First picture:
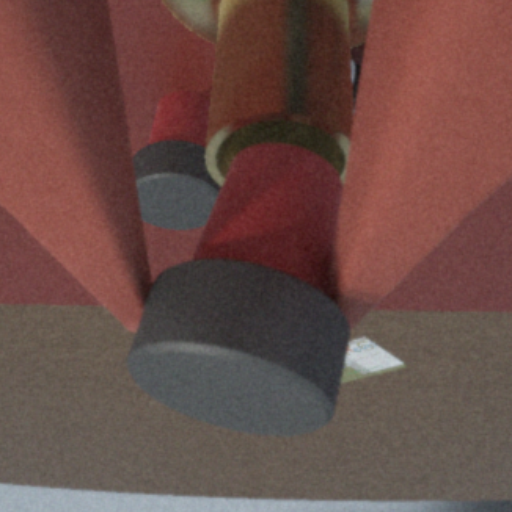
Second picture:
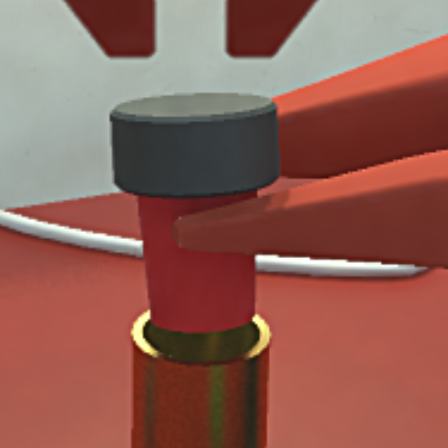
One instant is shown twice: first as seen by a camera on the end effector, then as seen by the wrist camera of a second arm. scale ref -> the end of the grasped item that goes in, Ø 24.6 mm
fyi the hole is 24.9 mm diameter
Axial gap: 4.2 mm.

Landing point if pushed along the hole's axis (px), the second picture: (202, 334)
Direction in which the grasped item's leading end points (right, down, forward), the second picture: [0.04, 1.00, 0.07]
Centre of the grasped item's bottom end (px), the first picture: (286, 181)
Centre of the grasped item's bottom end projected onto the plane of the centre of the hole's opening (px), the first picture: (287, 163)
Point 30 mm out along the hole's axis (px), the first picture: (276, 302)
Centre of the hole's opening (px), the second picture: (201, 331)
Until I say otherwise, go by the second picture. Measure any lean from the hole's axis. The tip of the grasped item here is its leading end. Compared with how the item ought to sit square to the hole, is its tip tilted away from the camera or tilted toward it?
Toward it
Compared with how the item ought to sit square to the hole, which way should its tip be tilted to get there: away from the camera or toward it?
Away from the camera
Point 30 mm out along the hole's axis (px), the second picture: (204, 197)
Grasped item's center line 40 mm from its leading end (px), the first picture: (234, 373)
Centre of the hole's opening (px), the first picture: (280, 162)
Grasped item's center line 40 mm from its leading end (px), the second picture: (194, 125)
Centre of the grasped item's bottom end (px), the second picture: (202, 316)
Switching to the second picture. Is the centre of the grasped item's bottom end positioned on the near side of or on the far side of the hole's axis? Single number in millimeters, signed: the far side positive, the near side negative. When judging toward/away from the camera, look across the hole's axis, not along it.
-1.2
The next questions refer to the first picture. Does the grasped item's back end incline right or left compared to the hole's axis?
Left
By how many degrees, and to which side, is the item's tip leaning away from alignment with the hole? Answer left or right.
11 degrees, right
